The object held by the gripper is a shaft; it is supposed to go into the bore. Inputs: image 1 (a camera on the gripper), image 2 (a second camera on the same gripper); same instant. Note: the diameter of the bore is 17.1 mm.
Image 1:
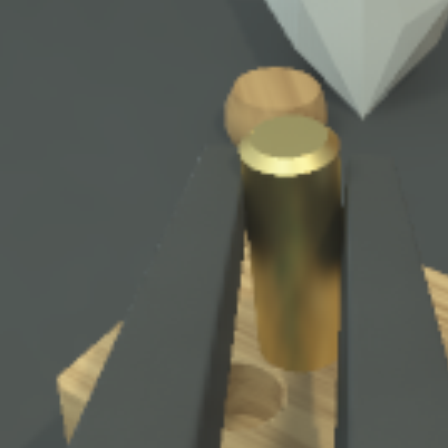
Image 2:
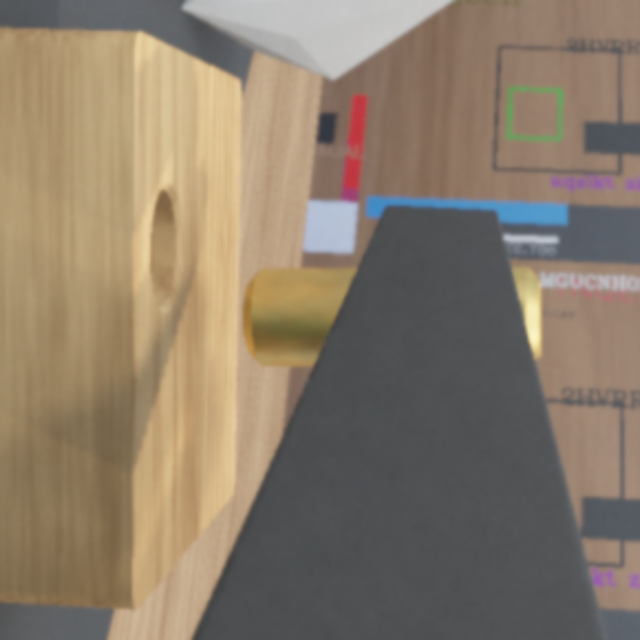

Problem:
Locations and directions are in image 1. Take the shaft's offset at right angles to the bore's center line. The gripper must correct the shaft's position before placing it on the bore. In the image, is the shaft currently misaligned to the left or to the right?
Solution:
To the right

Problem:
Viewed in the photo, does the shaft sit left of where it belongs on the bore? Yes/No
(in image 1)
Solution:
No

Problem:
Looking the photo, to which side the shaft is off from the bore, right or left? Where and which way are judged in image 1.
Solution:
Right

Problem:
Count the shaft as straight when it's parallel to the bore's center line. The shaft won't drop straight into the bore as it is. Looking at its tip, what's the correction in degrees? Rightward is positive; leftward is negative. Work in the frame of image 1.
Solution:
-5°

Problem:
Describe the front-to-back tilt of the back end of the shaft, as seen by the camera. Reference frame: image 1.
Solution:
Leaning toward the camera

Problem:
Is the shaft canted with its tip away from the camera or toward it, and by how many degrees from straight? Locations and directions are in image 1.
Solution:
Tip away from the camera, 2°
